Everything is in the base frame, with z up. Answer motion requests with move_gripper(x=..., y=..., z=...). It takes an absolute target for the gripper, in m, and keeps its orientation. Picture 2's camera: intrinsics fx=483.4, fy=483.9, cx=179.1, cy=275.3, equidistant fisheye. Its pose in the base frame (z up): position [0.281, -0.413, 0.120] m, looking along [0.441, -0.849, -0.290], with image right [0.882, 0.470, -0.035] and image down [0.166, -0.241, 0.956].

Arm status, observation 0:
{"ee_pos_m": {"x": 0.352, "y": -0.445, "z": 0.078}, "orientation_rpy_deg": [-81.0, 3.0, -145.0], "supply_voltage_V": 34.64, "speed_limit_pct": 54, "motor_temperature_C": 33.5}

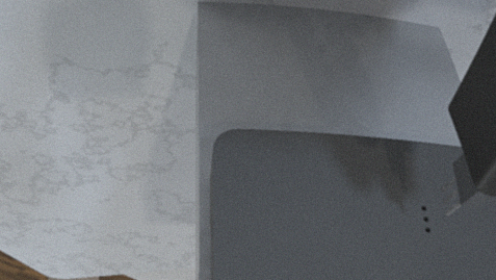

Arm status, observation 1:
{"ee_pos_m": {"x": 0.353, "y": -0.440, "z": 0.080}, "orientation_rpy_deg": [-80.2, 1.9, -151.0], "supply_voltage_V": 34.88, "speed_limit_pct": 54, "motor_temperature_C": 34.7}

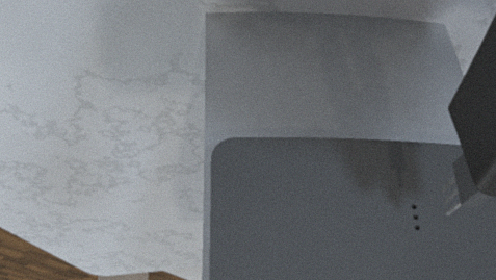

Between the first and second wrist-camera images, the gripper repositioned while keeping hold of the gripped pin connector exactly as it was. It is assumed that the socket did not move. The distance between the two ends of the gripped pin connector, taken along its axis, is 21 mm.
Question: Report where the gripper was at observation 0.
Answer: {"x": 0.352, "y": -0.445, "z": 0.078}

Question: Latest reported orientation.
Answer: [-80.2, 1.9, -151.0]

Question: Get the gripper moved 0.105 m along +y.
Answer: move_gripper(x=0.353, y=-0.335, z=0.080)
